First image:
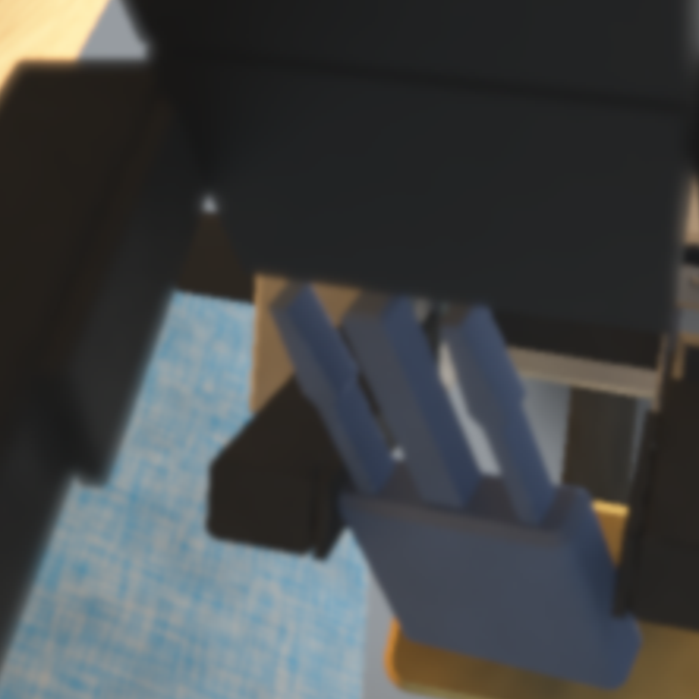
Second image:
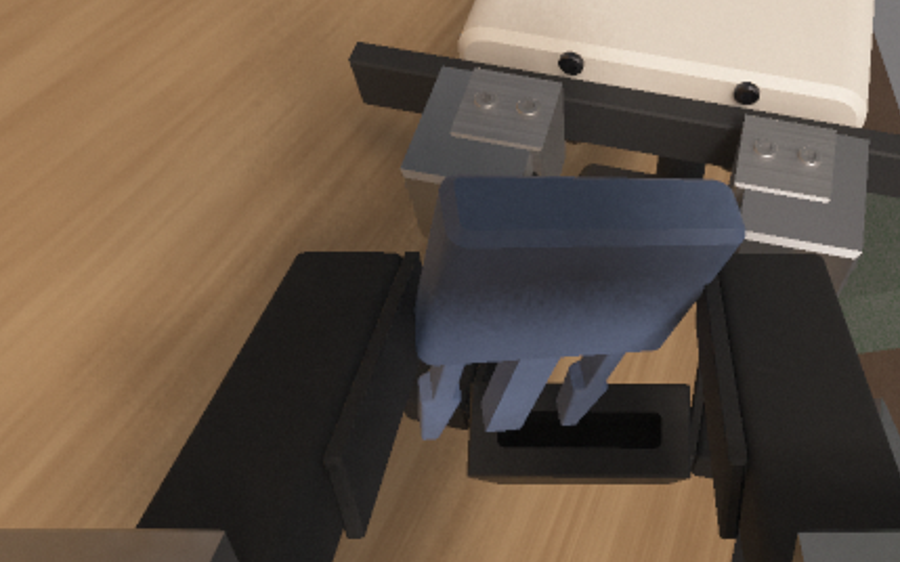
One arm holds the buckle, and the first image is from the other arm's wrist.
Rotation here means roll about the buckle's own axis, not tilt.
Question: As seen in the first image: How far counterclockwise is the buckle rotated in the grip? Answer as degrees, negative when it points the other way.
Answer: -13
